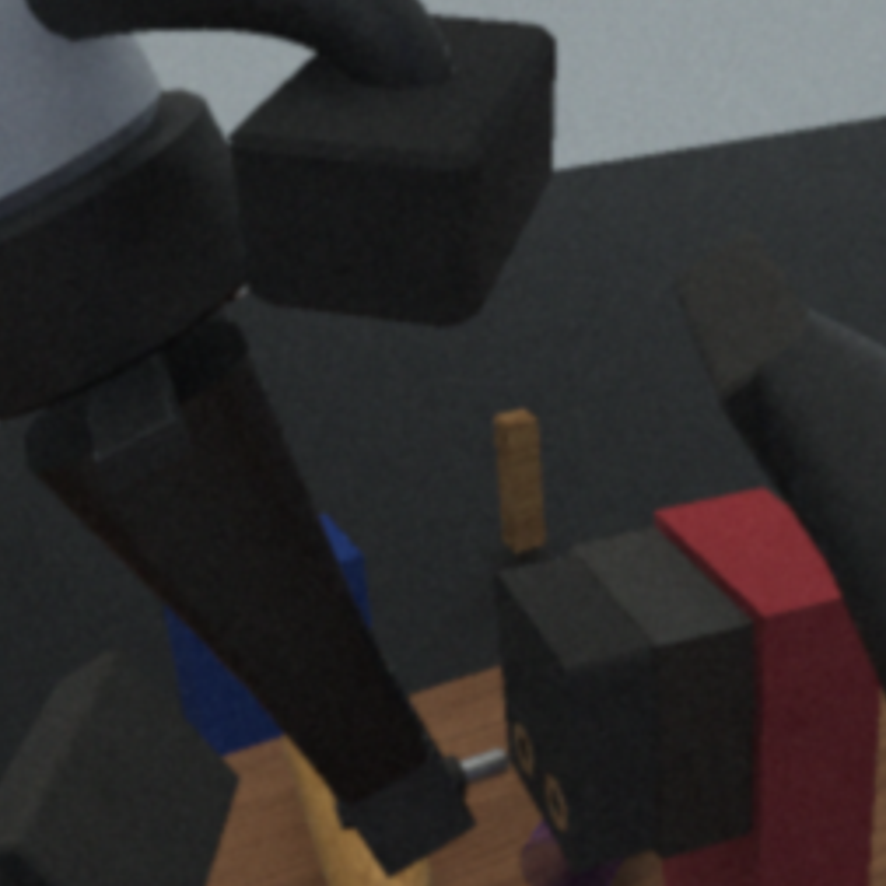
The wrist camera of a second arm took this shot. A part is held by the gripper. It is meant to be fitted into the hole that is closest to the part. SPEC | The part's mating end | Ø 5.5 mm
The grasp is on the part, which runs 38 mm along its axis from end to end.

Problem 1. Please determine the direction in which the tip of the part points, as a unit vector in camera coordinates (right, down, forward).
[0.90, -0.23, 0.37]
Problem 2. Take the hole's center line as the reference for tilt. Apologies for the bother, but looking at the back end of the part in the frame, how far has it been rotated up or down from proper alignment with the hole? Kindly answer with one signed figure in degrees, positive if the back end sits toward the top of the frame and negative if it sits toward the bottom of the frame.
-3°
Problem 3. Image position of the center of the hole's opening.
[523, 749]
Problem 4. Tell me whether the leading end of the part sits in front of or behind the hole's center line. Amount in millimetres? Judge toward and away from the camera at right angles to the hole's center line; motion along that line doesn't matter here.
Unclear from this view: somewhere between 4.0 mm in front and 9.0 mm behind. I'd look again from closer, or from another side.
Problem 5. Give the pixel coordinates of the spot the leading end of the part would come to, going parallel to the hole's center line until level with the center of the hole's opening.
[522, 755]
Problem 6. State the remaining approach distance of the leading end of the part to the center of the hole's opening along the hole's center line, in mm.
3.6 mm
